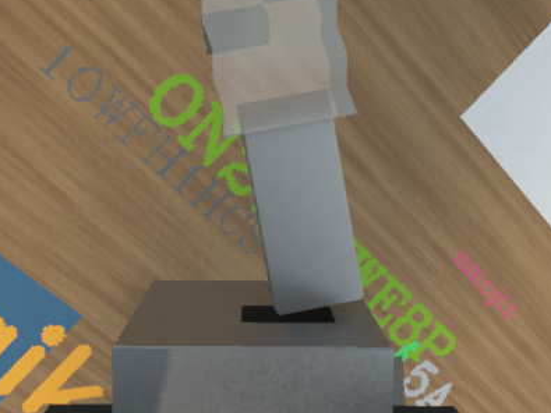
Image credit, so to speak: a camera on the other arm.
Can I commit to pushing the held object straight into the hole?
No. Swing the held object's back end 11° right, pivoting on its tip. Twist it 3° clockwise, as seen from its back end. Shift the held object 3.1 mm left and 1.9 mm towards the camera. Then slide it straight in.
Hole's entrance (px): (287, 314)
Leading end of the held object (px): (316, 300)
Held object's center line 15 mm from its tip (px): (292, 163)
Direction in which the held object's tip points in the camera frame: [0.18, 0.98, 0.08]
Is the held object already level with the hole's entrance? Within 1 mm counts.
Yes
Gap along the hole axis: 1.0 mm
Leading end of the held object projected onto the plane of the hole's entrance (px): (316, 309)
